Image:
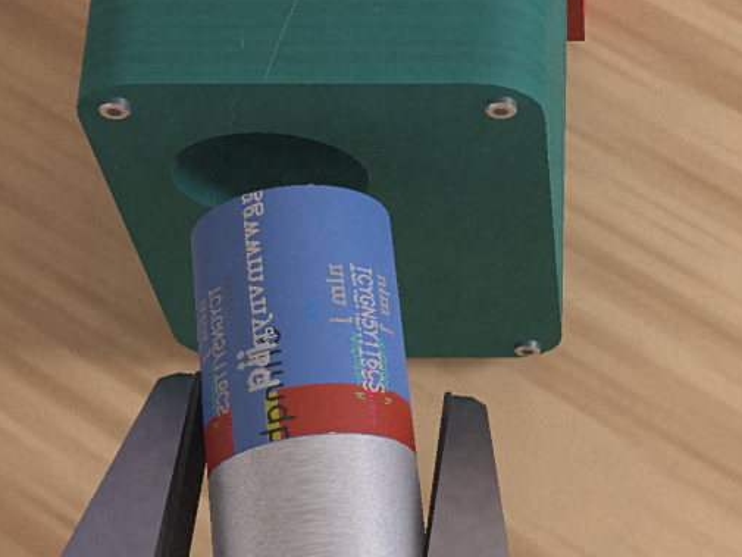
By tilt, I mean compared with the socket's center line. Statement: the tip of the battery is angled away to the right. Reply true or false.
false
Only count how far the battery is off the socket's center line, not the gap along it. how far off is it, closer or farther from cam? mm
closer, 6.4 mm
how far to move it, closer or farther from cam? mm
farther, 6.4 mm
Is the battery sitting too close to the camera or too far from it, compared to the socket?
Too close
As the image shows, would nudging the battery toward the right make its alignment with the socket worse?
Yes
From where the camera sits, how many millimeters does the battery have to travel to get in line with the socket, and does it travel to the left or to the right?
3.3 mm, to the left
